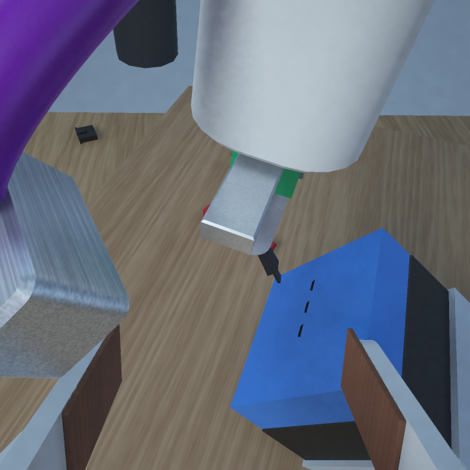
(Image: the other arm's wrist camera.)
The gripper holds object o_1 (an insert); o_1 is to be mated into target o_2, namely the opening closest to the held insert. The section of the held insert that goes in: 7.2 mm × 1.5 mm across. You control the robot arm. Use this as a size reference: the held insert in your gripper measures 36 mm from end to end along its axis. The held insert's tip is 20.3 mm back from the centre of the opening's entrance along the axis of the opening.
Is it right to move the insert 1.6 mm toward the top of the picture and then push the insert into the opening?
No. That move goes the wrong way. Tilt the insert's back end 20 degrees toward the bottom of the picture and 2 degrees to the far side, pivoting on its tip. Roll it 23 degrees clockwise, as seen from its back end. Shift the insert 1.6 mm toward the bottom of the picture. Then guide it straight in.
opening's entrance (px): (306, 307)
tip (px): (279, 280)
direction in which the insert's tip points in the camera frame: [0.46, 0.84, 0.30]
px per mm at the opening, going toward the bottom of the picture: 2.1
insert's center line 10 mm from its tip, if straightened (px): (264, 267)
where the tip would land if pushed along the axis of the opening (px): (309, 304)
